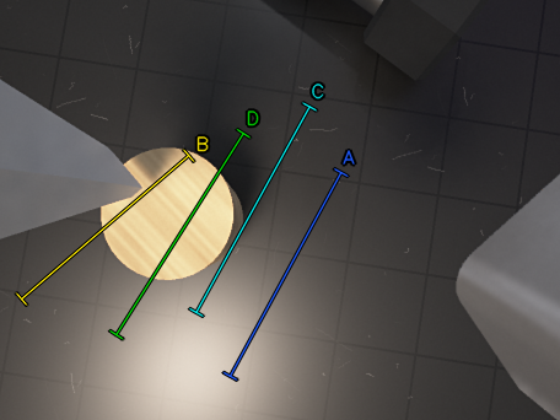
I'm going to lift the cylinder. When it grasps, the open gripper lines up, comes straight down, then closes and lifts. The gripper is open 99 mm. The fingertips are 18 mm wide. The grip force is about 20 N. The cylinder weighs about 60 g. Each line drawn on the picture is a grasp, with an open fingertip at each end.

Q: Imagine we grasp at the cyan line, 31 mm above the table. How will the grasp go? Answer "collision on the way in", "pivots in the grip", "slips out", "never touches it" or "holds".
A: slips out
